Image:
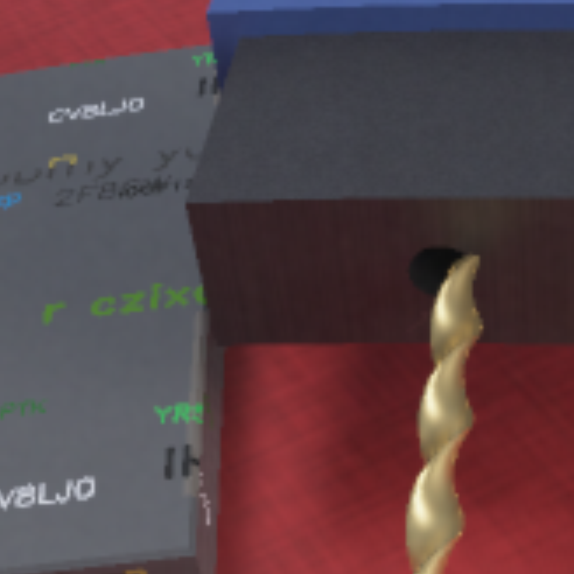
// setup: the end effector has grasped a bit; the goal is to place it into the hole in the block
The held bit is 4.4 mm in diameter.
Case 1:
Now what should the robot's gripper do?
Move the bit 2 mm left and 1 mm farther from the camera. Then guide it straight in.
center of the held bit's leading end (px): [462, 271]
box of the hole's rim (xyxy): [408, 246, 475, 297]
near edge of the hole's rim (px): [444, 246]
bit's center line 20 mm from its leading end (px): [444, 433]
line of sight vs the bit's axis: 40°
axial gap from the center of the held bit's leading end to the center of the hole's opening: 1 mm
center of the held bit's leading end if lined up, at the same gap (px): [440, 279]
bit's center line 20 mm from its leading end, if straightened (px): [444, 433]
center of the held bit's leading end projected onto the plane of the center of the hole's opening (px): [463, 263]
